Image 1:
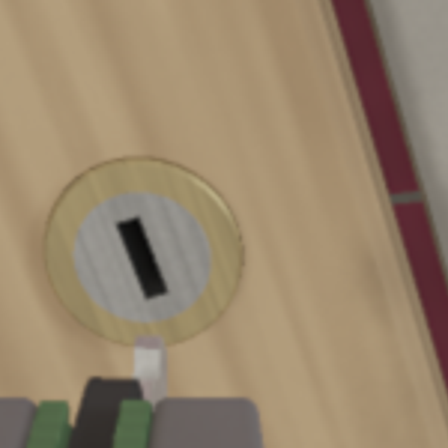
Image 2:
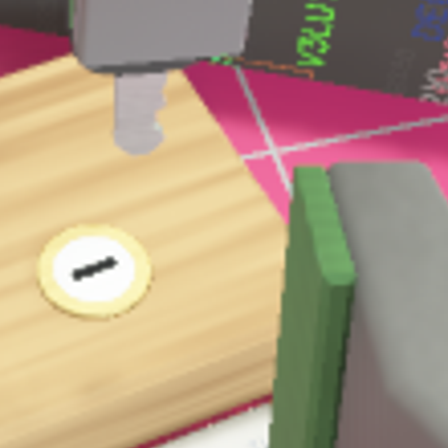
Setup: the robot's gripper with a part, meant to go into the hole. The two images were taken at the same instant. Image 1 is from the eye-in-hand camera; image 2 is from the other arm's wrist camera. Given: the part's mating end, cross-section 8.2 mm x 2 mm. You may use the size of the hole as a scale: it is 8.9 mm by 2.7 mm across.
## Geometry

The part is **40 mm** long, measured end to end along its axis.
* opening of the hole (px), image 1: (142, 258)
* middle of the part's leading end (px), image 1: (154, 362)
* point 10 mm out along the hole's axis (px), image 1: (133, 298)
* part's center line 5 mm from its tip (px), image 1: (148, 390)
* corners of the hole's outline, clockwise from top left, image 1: (114, 223), (139, 215), (169, 293), (145, 300)
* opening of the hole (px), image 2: (94, 268)
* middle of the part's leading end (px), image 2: (139, 150)
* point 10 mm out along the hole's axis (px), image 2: (95, 233)
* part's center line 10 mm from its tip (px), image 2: (141, 106)
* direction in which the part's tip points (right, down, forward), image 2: [0.02, 0.57, 0.82]
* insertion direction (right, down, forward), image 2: [0.00, 0.56, 0.83]
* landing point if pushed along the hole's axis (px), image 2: (129, 285)
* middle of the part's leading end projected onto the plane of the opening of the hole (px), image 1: (183, 205)
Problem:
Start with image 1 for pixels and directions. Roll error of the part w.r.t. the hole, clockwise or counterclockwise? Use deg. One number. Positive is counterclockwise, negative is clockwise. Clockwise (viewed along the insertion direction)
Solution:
-18
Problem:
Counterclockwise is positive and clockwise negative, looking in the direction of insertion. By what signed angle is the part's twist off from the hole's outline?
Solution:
-18°
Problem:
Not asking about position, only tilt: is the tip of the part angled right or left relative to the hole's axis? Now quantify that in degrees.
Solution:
1° right
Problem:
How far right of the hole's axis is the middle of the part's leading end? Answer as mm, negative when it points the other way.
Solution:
3
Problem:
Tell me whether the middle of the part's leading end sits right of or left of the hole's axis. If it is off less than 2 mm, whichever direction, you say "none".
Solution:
right
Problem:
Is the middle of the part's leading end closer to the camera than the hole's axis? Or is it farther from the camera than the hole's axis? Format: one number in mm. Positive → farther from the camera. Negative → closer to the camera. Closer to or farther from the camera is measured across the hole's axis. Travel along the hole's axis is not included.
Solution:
-7
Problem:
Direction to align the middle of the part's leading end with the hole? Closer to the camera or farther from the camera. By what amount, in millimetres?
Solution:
7 mm farther
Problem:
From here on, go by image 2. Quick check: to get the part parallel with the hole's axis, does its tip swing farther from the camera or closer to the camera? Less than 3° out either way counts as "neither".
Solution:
neither
